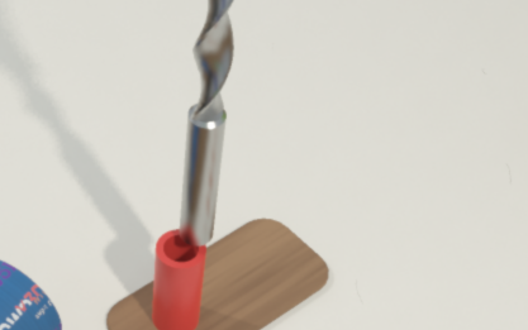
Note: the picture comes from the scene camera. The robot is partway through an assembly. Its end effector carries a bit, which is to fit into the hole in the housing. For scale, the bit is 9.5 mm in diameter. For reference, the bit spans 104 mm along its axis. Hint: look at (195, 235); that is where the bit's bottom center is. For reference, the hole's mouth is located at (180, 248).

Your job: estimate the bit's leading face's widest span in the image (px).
27
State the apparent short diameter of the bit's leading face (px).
21
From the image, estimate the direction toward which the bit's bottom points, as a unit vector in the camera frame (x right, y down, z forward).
[-0.02, 0.62, 0.79]
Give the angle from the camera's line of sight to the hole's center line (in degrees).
39
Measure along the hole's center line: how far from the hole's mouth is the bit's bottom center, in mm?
1.4 mm
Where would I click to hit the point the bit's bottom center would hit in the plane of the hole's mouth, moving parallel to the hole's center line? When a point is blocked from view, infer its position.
(195, 238)
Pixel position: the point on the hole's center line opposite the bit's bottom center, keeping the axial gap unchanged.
(181, 245)
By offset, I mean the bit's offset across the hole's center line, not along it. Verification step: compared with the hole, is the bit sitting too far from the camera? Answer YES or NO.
YES
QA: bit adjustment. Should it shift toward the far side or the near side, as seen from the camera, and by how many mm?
Near side, 4.1 mm
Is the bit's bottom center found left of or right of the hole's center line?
right
